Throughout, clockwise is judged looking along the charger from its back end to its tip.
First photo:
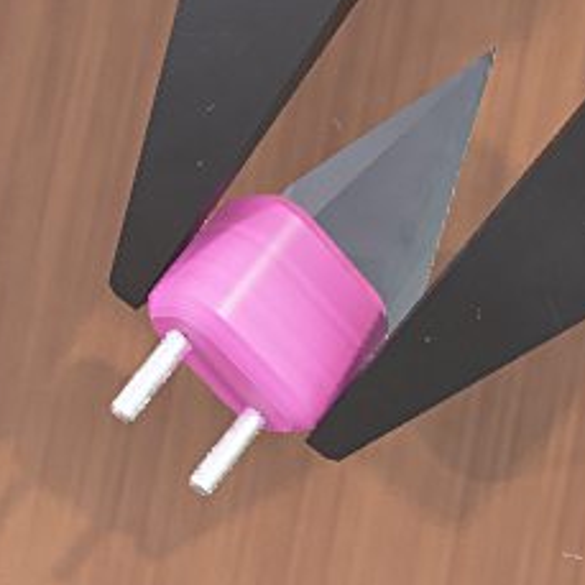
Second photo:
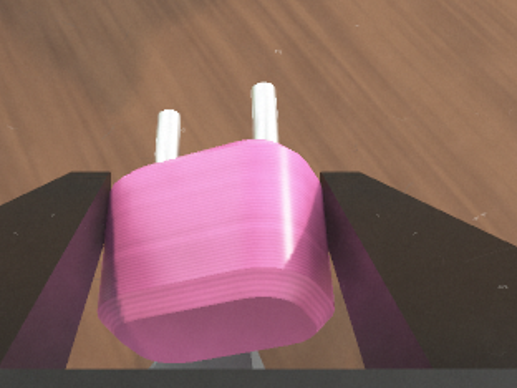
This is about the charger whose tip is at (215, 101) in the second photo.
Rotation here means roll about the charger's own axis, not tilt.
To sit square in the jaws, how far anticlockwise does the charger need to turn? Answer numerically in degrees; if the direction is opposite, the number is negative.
-25
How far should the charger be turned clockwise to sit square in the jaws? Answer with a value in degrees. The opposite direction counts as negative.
25
